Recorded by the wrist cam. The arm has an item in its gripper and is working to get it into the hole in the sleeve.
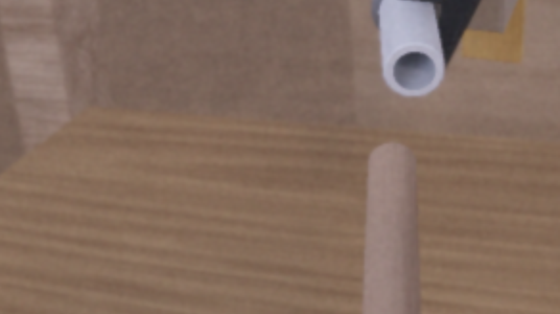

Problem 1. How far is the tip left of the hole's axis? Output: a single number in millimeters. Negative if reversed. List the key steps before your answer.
Tip at (392, 160), hole at (414, 71)
Gap along the axis ≈ 25.7 mm
Pushed straight in, it lands at (385, 78)
Its miss has a component of 29.2 px left
Scale that way ≈ 5.98 px/mm
Offset = 29.2 / 5.98 = 4.9 mm
=> 4.9

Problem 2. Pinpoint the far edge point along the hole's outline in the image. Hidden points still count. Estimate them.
(416, 90)

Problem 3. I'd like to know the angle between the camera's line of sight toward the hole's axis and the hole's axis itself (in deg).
27 degrees

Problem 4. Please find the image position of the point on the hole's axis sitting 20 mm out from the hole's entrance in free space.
(422, 131)

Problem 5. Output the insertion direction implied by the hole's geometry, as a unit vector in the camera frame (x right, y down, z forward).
[-0.08, -0.49, 0.87]

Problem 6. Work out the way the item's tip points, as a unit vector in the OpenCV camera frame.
[-0.04, -0.50, 0.87]

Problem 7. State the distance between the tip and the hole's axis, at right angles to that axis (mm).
5.0 mm
